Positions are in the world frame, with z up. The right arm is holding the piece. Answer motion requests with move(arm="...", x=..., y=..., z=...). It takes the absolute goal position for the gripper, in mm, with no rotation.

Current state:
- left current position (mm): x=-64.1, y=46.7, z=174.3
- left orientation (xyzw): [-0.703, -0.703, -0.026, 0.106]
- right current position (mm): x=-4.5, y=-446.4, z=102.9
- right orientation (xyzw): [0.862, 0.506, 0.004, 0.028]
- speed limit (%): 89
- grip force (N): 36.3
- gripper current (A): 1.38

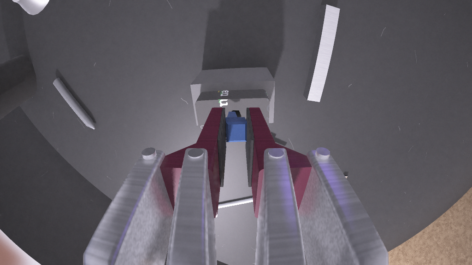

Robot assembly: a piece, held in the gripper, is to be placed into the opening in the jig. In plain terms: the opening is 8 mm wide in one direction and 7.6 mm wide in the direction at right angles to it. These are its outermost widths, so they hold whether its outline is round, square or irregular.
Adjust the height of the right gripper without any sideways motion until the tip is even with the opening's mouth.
move(arm="right", x=-4.5, y=-446.4, z=95.8)
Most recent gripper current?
1.38 A
